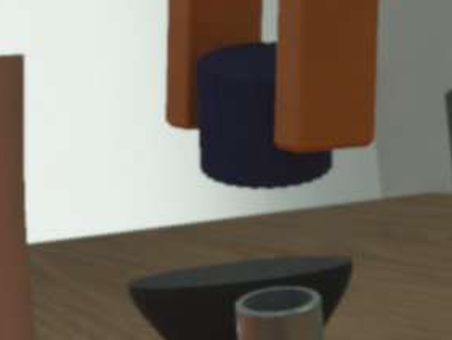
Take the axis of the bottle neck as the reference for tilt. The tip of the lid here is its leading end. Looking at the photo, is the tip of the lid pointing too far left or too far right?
It's pointing too far left.
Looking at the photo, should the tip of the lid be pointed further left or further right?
It should be pointed further right.
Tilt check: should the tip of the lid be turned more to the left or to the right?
right
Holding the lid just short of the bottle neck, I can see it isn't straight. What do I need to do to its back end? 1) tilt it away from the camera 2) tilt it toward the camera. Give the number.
1
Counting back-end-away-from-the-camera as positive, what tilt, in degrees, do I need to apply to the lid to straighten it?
6 degrees
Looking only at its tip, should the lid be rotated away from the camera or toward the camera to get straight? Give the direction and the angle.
Toward the camera, 6°
